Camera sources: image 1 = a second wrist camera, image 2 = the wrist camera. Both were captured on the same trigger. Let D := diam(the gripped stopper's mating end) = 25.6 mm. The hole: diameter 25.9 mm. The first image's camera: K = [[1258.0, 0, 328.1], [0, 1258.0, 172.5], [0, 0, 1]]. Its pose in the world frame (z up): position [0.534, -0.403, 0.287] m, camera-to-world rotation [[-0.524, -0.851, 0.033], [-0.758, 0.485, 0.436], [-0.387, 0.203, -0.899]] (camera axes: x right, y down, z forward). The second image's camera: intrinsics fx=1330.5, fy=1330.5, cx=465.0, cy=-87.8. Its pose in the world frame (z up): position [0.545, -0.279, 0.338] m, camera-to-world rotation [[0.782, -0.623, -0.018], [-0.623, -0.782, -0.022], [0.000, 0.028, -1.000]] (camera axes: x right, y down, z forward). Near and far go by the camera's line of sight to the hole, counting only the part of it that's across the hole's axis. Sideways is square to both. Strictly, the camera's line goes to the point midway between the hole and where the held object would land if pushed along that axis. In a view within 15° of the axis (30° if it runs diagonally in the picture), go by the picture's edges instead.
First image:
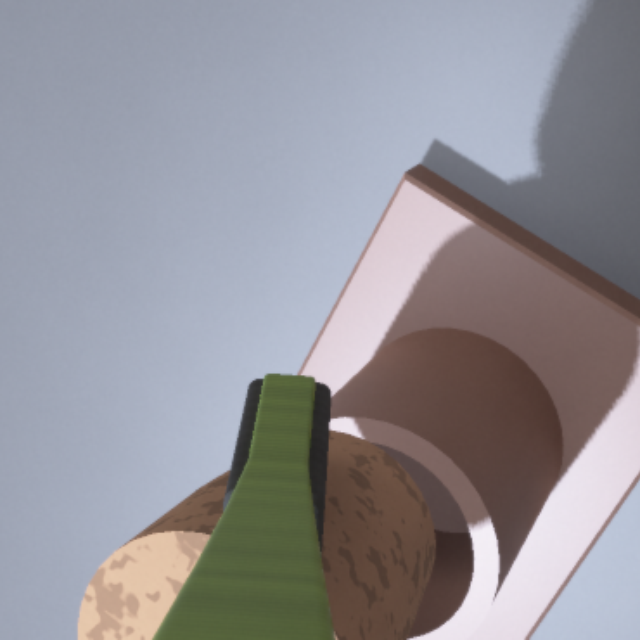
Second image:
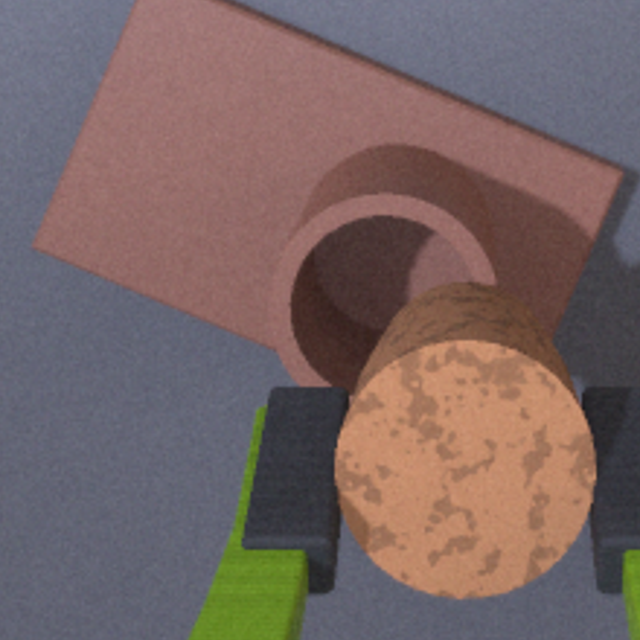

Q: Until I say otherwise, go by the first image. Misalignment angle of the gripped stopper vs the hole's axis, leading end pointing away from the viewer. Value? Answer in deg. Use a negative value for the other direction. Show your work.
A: If it were straight, the gripped stopper would be seen about 36° from end-on
It's seen about 36° from end-on
Its back end leans 36 - 36 = 0°
So: 0
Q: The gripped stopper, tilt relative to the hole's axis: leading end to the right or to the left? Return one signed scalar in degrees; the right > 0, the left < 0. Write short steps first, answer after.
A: Leading end at (337, 526)
10 mm back along its center line: (298, 573)
If it were straight, that would be at (298, 573)
The difference has a component of 0.0 px to the left
At about 10.28 px/mm, that's 0.0 / 10.28 = 0.0 mm
Its back end leans asin(0.0 / 10) = 0° that way
So: 0
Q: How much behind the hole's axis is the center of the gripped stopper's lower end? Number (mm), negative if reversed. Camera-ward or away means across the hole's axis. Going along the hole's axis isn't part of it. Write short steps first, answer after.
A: The first image: leading end at (337, 526), hole at (371, 541)
The second image: leading end at (465, 368), hole at (383, 308)
Let g be the gap along the axis, d the offset away from the first image's camera, and s the offset to the right in the first image
s ≈ -3.9 mm
In the first image it looks 1.1 mm out along the axis: 0.58 g + 0.82 d + 0.02 s = 1.1
In the second image it looks 11.4 mm across the axis (right is positive): -0.94 d - 0.33 s = 11.4
Solving: g = 17.2 mm, d = -10.8 mm
So: -10.8
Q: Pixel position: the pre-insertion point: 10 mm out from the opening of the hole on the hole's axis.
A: (339, 582)
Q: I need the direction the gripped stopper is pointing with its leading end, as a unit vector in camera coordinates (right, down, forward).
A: [0.39, -0.20, 0.90]
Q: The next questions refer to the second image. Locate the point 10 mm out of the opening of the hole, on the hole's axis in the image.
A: (379, 333)
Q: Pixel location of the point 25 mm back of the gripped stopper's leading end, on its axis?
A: (465, 455)
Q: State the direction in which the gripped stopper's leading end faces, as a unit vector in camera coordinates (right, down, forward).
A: [0.00, -0.03, 1.00]
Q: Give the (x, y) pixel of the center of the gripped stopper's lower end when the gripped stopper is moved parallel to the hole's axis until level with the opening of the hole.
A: (465, 322)
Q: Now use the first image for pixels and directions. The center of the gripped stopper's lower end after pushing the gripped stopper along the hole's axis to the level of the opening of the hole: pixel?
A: (392, 460)
